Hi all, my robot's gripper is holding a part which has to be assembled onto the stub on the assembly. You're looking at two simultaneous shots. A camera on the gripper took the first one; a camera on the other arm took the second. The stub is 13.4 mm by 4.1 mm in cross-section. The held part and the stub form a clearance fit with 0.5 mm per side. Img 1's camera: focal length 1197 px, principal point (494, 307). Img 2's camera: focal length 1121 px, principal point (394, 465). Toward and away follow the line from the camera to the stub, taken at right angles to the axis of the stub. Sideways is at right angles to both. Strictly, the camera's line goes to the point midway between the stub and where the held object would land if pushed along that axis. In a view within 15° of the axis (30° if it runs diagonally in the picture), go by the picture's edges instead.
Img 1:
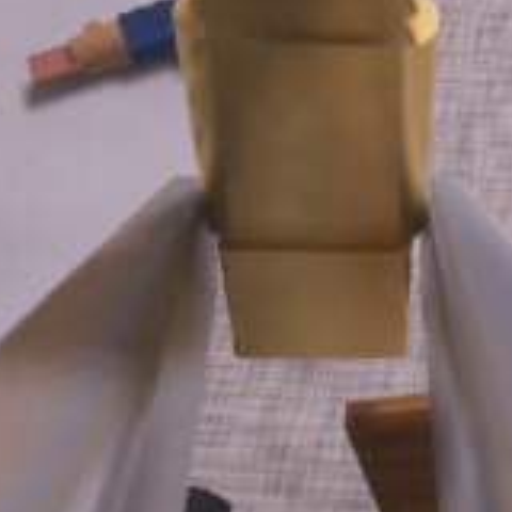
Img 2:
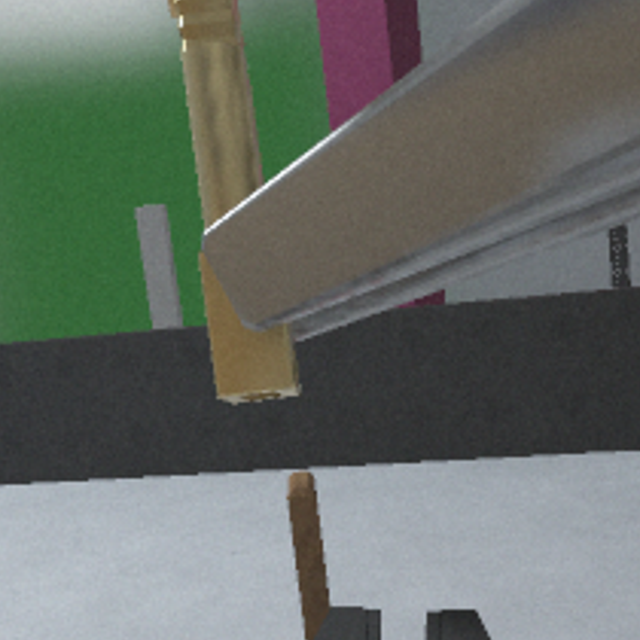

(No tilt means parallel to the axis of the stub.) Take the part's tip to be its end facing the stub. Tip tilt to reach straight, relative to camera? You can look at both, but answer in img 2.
11° away from the camera.

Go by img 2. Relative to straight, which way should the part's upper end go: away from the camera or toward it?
Its upper end should go toward the camera.

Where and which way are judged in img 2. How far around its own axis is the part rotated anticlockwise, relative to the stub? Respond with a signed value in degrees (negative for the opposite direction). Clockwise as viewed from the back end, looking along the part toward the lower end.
-1

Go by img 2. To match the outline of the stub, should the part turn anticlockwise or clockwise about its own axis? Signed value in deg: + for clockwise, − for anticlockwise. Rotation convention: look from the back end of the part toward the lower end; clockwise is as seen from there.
-1

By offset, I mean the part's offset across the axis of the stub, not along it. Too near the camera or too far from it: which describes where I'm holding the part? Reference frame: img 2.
Too near the camera.

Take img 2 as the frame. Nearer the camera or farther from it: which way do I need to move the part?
Farther from it.

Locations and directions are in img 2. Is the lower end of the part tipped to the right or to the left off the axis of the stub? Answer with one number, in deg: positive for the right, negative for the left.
0

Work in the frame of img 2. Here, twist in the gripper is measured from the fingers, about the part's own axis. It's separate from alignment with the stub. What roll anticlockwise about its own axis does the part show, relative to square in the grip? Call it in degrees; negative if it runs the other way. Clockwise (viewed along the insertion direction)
-1
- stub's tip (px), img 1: (395, 404)
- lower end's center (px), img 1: (322, 322)
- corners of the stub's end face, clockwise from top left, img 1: (351, 403), (440, 392), (441, 406), (351, 417)
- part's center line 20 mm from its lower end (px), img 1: (316, 209)
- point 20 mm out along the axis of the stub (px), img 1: (365, 312)
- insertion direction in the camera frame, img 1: [0.10, 0.58, 0.81]
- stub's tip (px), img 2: (300, 479)
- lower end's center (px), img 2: (261, 396)
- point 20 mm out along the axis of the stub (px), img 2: (283, 345)
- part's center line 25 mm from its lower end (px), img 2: (237, 219)
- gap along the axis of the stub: 1.4 cm
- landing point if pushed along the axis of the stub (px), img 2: (274, 492)
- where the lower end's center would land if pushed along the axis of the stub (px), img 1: (346, 385)

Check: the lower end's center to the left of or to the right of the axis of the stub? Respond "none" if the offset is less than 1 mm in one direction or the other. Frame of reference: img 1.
left

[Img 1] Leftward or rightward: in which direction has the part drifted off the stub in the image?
Leftward
